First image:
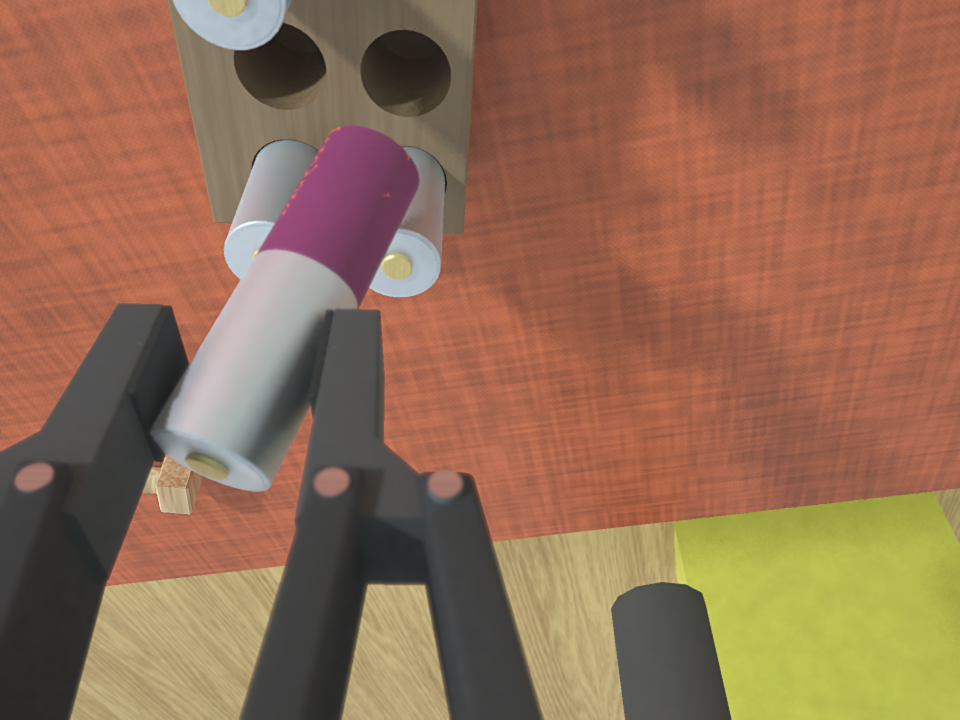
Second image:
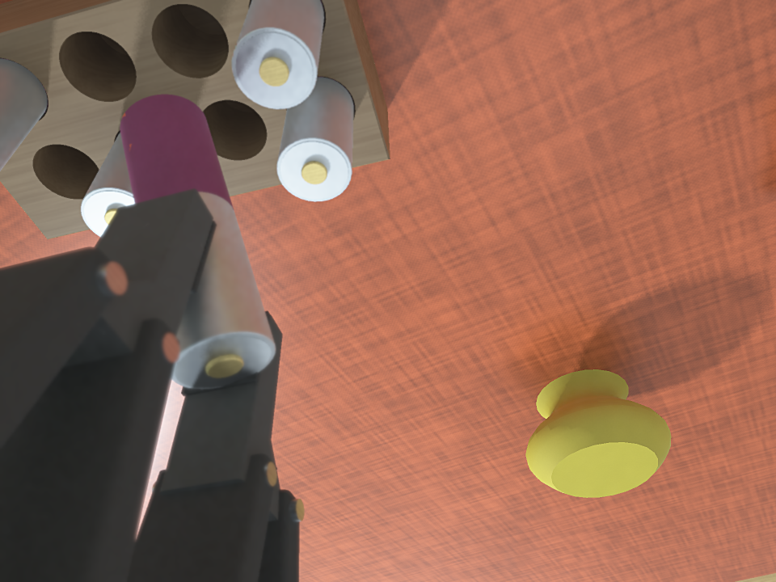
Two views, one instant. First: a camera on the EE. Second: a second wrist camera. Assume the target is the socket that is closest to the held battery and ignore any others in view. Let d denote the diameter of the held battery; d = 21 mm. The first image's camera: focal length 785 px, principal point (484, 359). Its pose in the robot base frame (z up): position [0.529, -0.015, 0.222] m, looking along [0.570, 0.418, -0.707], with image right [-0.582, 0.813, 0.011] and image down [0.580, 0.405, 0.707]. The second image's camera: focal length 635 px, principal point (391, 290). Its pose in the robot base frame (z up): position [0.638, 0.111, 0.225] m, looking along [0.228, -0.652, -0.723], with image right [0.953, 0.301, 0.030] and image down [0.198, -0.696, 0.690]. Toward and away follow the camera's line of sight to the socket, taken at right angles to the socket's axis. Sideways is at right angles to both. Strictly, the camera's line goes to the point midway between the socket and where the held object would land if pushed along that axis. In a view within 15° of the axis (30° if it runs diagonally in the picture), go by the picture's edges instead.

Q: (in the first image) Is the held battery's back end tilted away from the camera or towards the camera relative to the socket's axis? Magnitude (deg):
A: 18° away
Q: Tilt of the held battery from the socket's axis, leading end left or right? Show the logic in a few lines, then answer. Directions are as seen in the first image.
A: Leading end at (372, 164)
50 mm back along its center line: (264, 362)
If it were straight, that would be at (344, 329)
The difference has a component of 79.8 px left
At about 6.08 px/mm, that's 79.8 / 6.08 = 13.1 mm
Its back end leans asin(13.1 / 50) = 15° that way, so its leading end points right
=> right
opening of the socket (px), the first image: (405, 75)
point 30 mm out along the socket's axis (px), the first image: (397, 137)
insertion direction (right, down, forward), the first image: [-0.01, -0.71, 0.71]
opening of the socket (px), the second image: (190, 42)
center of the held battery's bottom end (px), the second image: (164, 127)
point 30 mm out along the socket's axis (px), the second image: (167, 89)
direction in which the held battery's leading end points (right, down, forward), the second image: [-0.35, -0.80, 0.50]
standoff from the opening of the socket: 42.2 mm
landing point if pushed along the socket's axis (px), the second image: (196, 56)
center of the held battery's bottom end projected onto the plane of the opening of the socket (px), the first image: (387, 73)
